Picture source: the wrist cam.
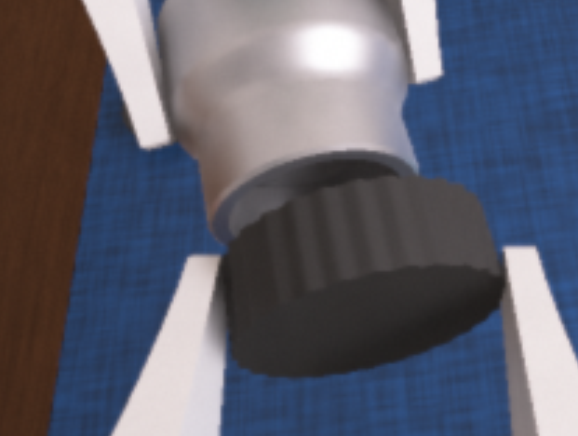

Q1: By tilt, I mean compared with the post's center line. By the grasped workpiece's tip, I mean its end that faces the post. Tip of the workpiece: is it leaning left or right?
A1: Right.
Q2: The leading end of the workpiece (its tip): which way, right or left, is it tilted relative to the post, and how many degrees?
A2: Right, 2°
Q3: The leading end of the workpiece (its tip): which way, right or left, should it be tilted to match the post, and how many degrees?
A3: Left, 2°
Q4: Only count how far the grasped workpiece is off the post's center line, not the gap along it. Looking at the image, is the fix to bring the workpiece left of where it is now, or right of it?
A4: The fix is to bring it left.
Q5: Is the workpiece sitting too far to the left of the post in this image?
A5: No
